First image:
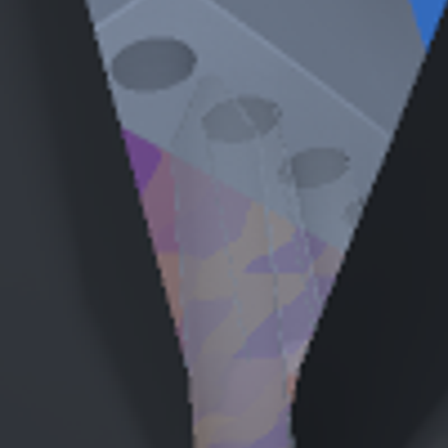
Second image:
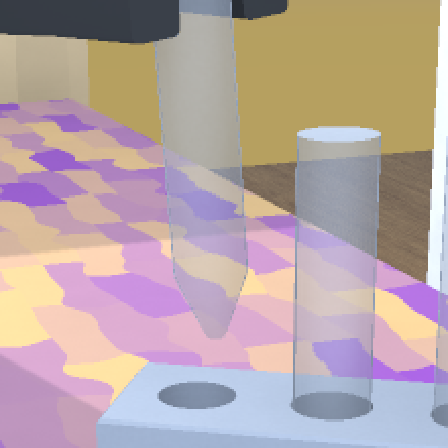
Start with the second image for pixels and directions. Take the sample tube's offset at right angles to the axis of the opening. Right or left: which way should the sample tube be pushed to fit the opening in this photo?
It should be pushed to the left.

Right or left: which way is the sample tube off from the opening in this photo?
It's off to the right.

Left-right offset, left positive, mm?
-3 mm

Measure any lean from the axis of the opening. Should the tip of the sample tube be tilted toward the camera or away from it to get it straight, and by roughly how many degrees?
Toward the camera, 3°

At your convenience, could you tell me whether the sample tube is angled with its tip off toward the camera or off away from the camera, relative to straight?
Away

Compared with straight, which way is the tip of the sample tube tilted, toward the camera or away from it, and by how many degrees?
Away from the camera, 3°

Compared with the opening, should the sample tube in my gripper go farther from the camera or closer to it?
It should go closer to the camera.

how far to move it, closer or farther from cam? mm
closer, 8 mm

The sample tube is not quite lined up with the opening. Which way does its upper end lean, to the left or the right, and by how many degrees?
To the left, 4°
